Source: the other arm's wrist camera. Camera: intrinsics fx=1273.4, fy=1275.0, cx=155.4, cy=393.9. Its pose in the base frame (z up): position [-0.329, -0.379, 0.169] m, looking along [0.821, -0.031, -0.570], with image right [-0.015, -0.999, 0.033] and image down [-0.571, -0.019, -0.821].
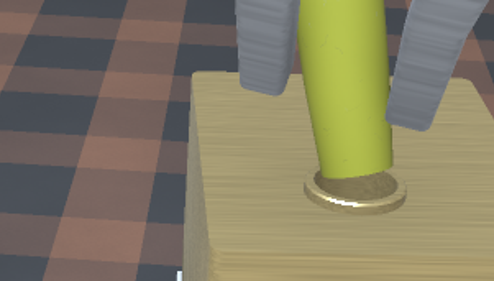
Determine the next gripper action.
Tilt the held workpiece's back end 14 degrees right and 14 degrees towards the camera, pivoting on its lower end. Then guide it straight in.
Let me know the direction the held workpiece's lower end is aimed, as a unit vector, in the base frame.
[-0.27, -0.19, -0.94]
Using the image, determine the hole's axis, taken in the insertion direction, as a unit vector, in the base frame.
[0.00, 0.00, -1.00]
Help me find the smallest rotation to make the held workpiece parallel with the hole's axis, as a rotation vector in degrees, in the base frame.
[11, -16, 0]
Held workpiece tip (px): [357, 170]
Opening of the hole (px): [355, 181]
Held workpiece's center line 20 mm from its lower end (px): [345, 66]
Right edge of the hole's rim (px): [398, 186]
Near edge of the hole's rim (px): [353, 199]
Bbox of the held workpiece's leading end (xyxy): [321, 162, 393, 178]
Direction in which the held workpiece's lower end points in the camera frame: [0.17, 0.93, 0.32]
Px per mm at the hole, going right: 5.1
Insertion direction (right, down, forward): [-0.03, 0.82, 0.57]
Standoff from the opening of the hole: 2 mm
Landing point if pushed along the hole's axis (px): [355, 181]
